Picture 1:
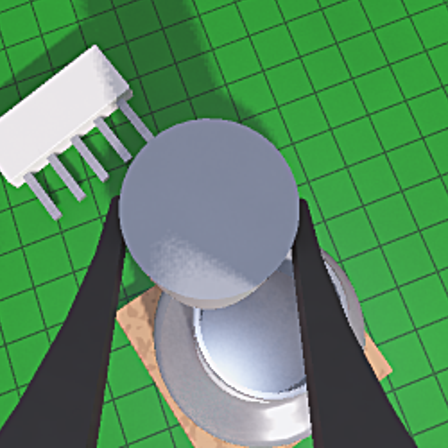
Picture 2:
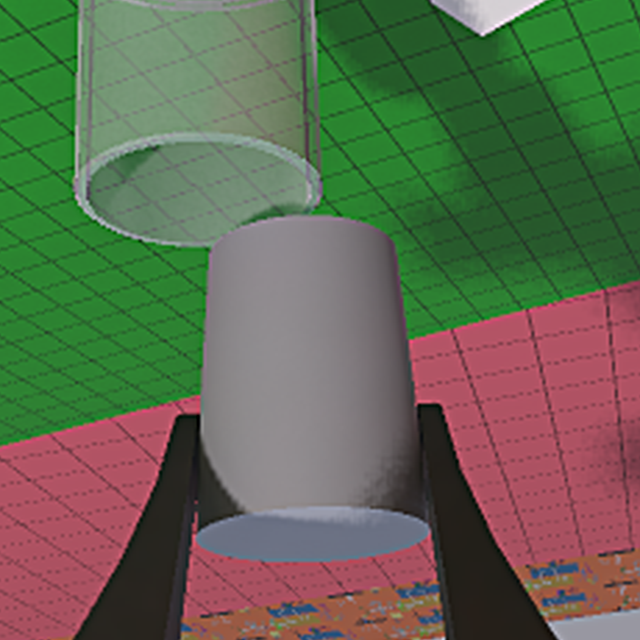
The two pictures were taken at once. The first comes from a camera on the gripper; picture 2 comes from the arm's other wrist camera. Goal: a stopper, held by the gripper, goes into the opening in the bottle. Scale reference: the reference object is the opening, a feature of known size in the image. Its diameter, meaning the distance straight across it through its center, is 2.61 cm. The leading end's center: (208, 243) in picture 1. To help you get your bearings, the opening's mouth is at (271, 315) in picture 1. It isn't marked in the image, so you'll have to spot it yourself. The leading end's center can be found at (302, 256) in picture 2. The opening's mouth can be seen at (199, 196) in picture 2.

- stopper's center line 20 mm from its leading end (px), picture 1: (209, 223)
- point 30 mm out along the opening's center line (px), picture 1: (284, 298)
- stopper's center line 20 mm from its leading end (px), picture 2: (308, 410)
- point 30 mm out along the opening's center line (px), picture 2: (201, 443)
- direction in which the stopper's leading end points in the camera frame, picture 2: [-0.03, -0.93, 0.36]
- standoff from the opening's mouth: 2.7 mm
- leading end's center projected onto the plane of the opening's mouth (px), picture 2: (302, 236)
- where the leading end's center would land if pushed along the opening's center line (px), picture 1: (208, 245)
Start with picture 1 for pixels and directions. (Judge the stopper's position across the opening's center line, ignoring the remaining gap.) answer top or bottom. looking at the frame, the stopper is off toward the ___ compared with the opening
top
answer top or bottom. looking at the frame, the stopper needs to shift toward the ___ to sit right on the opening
bottom
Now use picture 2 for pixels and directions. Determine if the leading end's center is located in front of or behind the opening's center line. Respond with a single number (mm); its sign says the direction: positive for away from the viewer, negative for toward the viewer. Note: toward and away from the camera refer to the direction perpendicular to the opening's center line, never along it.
+11.5
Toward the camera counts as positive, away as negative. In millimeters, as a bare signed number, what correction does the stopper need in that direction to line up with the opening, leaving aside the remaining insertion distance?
11.5
